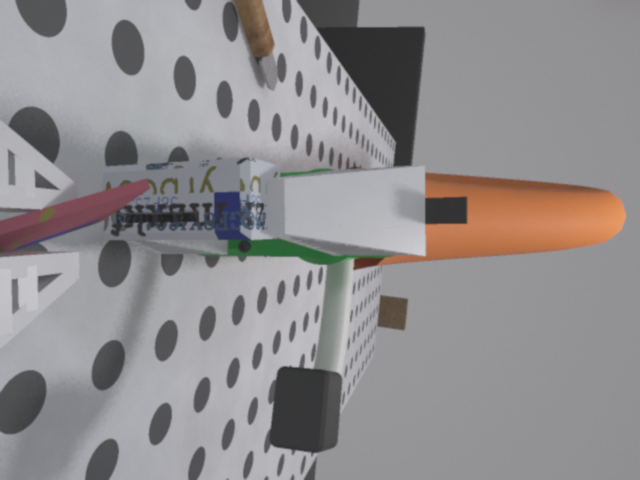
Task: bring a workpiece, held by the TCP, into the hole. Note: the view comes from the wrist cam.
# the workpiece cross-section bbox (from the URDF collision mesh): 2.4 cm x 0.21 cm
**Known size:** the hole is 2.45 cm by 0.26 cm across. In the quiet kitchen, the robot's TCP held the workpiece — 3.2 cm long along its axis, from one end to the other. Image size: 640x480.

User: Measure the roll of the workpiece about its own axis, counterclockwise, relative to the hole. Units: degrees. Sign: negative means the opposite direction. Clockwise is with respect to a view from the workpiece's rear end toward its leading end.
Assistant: 18.9
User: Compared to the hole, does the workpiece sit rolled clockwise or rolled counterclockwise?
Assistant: Counterclockwise
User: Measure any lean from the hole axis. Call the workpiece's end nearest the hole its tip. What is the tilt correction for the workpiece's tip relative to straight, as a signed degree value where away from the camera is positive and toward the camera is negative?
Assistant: +17.8°
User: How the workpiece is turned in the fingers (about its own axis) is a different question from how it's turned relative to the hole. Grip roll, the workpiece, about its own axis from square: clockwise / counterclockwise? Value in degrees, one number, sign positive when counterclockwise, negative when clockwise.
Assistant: 15.8
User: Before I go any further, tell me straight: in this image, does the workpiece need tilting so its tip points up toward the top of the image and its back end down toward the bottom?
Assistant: No
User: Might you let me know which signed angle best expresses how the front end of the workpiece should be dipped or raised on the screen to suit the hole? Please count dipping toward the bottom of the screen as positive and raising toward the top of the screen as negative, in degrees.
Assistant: +19.3°
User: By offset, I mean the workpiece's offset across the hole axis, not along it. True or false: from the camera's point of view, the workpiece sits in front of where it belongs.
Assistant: True
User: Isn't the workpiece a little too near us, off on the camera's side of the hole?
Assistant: Yes
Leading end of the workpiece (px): [122, 201]
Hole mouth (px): [154, 217]
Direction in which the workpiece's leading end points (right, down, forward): [0.58, -0.34, 0.74]
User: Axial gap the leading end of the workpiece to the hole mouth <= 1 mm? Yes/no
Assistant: No
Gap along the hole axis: 15.6 mm
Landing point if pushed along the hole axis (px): [167, 204]
